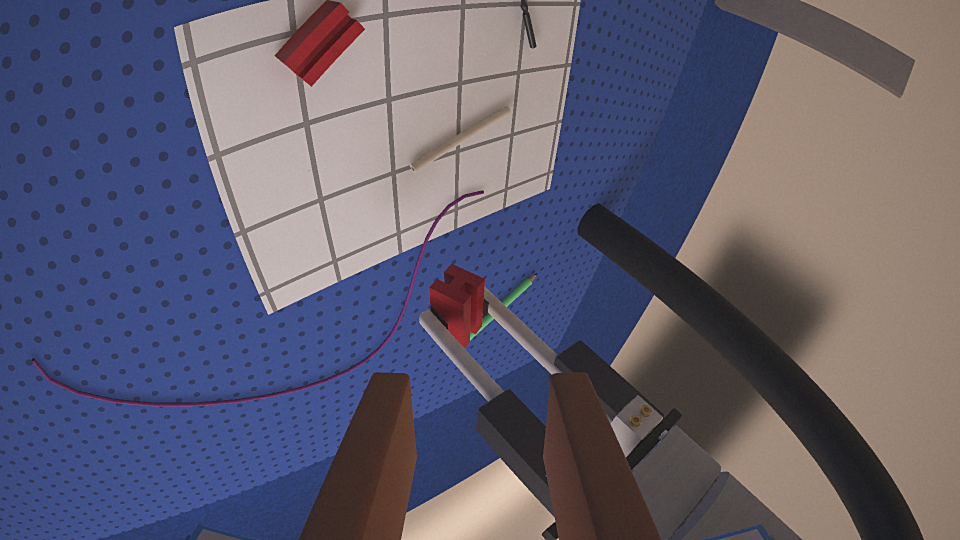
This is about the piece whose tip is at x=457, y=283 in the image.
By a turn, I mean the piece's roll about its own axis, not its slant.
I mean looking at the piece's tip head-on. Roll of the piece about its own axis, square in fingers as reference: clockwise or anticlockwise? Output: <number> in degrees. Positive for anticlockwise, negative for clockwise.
21.1
